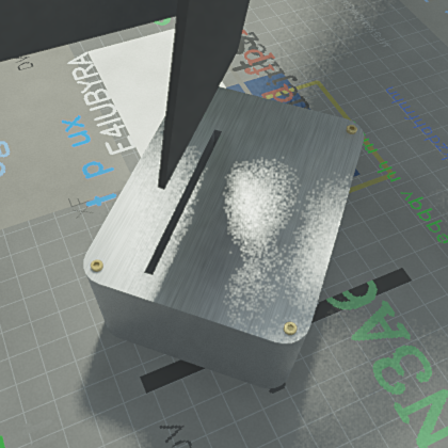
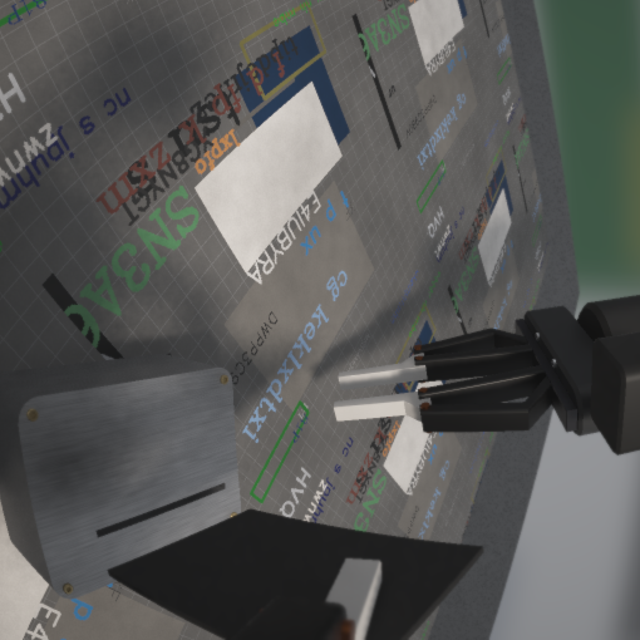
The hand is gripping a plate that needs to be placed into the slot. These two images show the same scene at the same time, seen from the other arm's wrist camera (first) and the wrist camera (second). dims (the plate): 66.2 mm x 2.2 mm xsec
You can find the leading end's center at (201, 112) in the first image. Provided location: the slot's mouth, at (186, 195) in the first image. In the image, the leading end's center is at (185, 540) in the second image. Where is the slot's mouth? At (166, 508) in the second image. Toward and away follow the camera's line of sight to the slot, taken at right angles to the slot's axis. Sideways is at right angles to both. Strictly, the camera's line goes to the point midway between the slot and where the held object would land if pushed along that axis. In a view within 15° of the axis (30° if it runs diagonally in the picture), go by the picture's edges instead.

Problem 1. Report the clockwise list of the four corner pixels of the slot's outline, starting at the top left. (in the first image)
(214, 129), (222, 131), (152, 275), (143, 272)

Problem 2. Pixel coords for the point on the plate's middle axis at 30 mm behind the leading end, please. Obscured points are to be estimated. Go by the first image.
(217, 27)

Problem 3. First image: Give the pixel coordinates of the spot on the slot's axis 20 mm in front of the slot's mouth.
(184, 155)

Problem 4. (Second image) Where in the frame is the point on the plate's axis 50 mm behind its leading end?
(288, 574)

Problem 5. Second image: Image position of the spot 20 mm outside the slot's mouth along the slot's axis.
(197, 525)

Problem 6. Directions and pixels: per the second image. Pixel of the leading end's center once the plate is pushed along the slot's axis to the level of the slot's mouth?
(141, 514)

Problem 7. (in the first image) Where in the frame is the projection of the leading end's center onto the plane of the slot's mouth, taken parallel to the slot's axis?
(201, 172)

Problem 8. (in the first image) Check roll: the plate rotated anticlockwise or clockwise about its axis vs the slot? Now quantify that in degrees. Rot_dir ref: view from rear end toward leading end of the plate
0 deg

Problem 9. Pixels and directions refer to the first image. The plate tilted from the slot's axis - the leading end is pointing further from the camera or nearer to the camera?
further

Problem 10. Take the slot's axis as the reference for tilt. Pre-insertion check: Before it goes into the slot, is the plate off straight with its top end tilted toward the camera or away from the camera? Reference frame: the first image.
Its top end is tilted 2° toward the camera.

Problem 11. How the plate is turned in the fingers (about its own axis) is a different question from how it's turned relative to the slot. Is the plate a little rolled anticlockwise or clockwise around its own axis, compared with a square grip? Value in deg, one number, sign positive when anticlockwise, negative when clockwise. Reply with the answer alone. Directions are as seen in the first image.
0

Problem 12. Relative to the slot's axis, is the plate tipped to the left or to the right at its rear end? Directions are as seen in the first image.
right

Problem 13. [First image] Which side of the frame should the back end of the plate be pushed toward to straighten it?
Left

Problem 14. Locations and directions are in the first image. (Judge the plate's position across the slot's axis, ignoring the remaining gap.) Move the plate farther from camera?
No

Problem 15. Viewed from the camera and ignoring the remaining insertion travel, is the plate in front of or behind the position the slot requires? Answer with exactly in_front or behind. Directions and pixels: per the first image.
behind

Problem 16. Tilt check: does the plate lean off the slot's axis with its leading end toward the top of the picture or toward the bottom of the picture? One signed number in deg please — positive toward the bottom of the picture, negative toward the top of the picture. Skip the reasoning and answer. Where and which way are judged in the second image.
6

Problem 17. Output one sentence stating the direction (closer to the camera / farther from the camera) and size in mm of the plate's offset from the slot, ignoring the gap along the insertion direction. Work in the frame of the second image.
The plate is 9.8 mm closer to the camera.

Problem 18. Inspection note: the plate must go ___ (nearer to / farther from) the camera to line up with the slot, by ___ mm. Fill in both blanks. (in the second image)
Farther from, 9.8 mm
